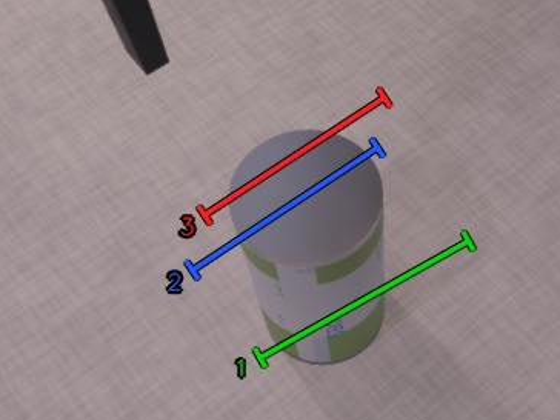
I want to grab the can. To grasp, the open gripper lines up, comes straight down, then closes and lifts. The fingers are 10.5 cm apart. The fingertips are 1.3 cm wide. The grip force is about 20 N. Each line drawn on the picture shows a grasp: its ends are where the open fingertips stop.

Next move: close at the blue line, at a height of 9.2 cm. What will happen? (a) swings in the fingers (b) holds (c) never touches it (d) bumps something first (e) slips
b
